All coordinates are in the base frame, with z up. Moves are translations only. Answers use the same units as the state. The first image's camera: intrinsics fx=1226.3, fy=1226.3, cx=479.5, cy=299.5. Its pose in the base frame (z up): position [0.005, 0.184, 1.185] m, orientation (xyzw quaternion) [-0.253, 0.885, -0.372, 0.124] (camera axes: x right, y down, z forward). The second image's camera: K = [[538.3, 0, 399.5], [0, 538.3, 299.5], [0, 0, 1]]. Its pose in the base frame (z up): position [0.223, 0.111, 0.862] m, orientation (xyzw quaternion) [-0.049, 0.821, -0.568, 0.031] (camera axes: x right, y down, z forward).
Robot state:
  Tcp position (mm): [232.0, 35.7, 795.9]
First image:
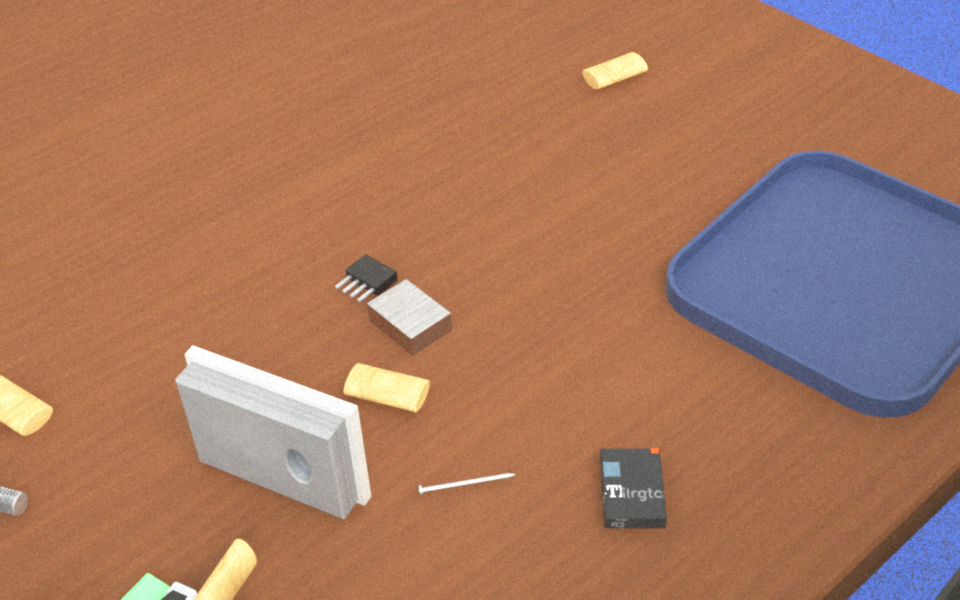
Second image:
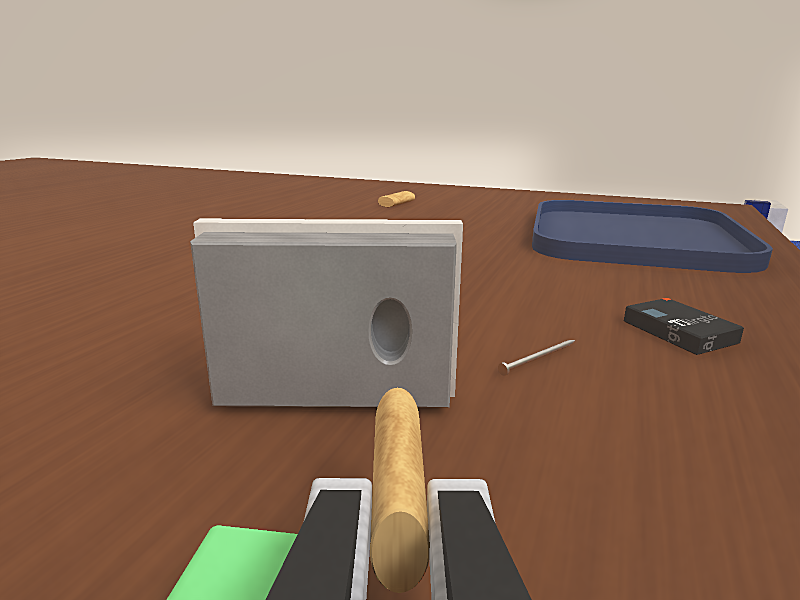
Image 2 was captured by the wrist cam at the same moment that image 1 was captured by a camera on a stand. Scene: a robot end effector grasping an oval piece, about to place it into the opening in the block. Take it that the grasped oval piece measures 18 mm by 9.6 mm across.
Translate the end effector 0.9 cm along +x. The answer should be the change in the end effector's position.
[9.0, 0.0, 0.0]
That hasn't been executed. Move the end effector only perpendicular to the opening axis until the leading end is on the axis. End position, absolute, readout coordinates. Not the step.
[234.4, 36.0, 798.7]
